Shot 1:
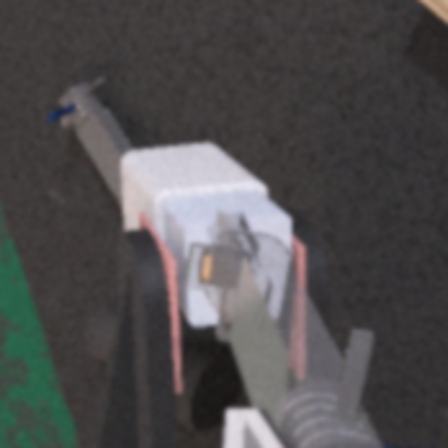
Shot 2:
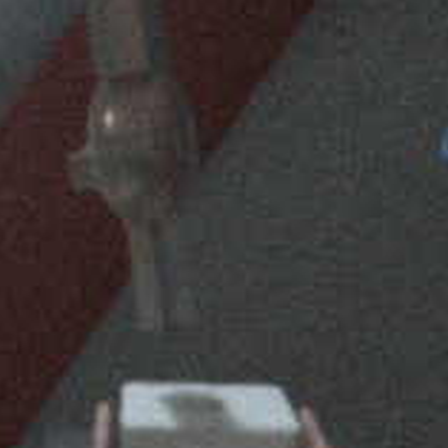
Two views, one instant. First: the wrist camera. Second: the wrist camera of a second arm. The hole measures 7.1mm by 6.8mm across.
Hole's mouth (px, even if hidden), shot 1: [239, 270]
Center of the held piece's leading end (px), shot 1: [226, 225]
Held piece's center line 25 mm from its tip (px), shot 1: [252, 284]
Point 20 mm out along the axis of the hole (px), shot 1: [281, 317]
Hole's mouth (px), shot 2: [206, 405]
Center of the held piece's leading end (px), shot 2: [170, 327]
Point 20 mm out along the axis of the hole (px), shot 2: [212, 227]
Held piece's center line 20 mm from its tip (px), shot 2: [146, 162]
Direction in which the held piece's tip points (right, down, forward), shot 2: [0.15, 0.97, 0.19]
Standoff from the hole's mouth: 6.6 mm
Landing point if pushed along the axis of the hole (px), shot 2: [168, 381]
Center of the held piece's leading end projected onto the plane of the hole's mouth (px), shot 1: [214, 212]
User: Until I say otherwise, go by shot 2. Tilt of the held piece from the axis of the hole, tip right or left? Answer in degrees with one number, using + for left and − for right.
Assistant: -10
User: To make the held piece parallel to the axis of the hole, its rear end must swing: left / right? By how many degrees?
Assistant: Right, 10°
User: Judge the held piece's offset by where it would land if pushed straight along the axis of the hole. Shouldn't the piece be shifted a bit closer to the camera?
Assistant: Yes
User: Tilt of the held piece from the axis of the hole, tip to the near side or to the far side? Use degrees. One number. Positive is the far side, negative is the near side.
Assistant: 1
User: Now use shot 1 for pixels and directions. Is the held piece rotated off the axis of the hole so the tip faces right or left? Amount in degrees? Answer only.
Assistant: Right, 10°
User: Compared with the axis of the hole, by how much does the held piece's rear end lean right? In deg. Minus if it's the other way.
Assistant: -10
